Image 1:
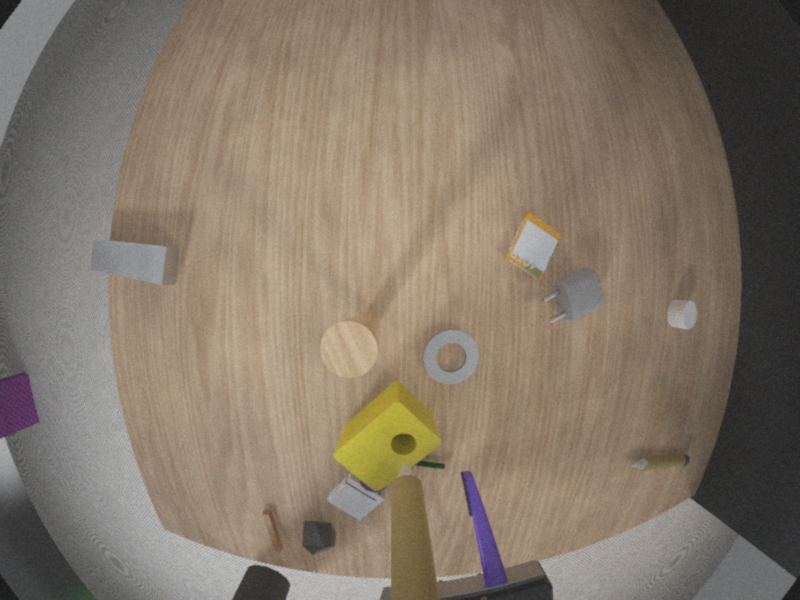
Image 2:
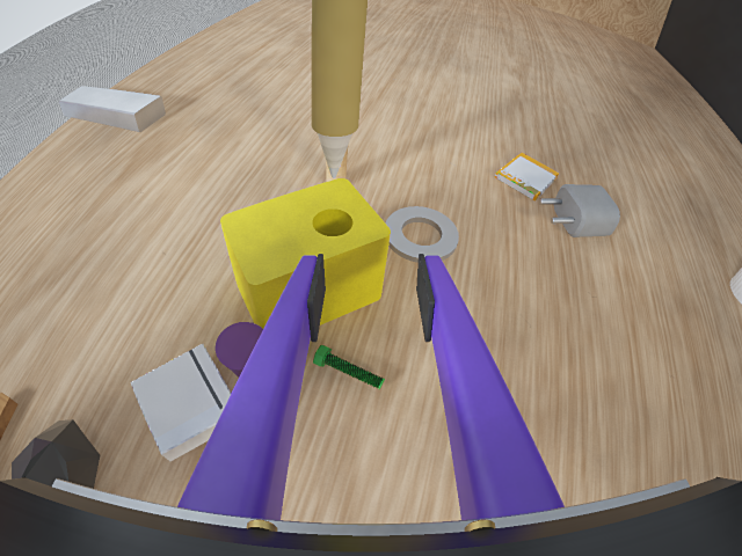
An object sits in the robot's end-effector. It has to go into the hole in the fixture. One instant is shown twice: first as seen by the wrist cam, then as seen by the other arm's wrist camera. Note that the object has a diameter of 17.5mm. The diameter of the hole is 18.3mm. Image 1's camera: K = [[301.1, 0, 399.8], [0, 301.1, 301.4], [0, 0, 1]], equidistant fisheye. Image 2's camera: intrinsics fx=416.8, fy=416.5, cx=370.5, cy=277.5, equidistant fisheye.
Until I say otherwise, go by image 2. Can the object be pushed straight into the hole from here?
Yes. It's lined up and straight, so guide it straight in.
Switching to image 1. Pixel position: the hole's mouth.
(403,444)
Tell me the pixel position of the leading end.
(405,463)
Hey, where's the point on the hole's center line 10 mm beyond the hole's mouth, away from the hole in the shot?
(403,451)
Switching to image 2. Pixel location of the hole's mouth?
(332,222)
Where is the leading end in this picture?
(333,176)
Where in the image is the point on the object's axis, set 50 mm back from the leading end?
(337,61)
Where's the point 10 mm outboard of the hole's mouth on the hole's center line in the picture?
(332,205)
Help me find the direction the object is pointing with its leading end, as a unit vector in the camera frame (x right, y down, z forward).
[-0.07, 0.63, 0.77]
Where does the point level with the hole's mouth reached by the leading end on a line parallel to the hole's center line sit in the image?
(333,222)
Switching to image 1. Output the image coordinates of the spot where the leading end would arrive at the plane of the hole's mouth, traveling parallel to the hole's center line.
(404,444)
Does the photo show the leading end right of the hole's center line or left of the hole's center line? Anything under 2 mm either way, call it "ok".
ok
